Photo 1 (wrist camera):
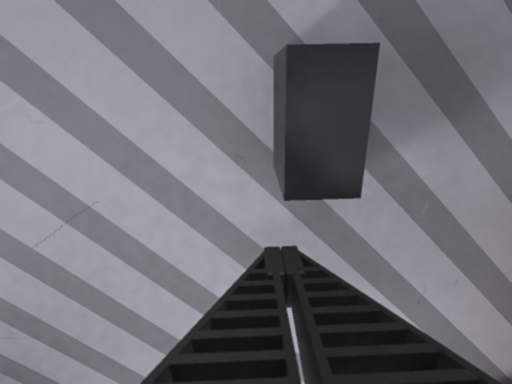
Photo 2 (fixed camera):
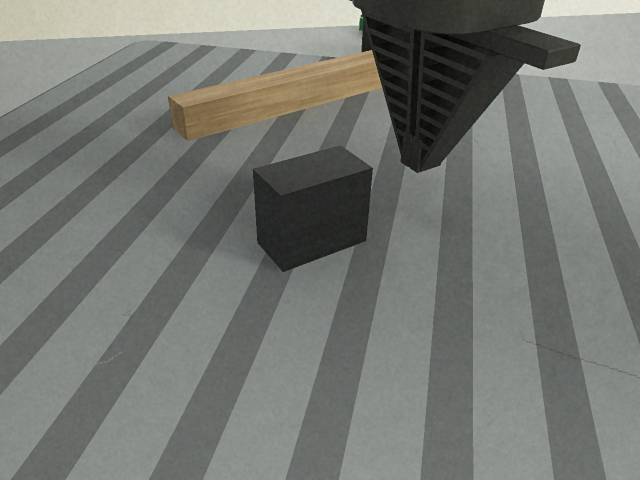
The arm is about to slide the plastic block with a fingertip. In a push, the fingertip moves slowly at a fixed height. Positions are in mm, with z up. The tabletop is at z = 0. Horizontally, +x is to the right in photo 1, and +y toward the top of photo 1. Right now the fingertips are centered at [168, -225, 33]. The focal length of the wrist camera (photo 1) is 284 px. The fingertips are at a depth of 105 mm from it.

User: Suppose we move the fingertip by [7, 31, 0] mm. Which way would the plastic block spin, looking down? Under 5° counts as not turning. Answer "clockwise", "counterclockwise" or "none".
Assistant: none
